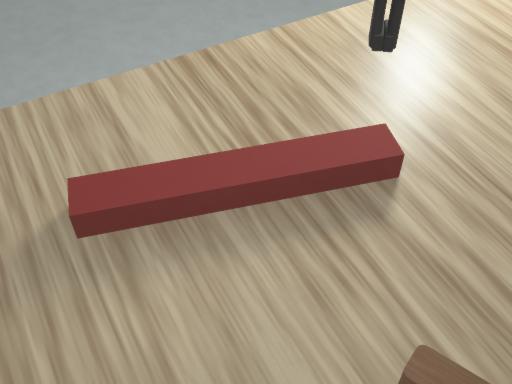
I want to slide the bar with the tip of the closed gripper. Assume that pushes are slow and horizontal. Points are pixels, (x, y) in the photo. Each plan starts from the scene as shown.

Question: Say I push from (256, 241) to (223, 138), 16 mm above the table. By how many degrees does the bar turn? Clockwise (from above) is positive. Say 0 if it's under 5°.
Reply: 22

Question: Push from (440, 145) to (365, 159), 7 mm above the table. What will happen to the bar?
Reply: It slides along with almost no turn.

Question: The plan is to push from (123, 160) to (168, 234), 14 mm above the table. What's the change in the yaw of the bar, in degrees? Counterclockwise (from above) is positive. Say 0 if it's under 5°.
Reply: 29

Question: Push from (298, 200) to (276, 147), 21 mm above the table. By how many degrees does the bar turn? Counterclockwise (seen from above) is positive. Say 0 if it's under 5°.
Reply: 22

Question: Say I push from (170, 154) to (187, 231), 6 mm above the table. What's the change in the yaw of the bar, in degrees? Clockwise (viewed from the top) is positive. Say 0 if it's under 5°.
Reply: -29

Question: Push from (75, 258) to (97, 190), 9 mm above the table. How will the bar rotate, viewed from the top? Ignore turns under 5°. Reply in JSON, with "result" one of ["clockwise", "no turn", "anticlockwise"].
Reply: {"result": "clockwise"}

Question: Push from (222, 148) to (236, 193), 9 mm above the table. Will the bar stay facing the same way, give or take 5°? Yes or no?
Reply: No
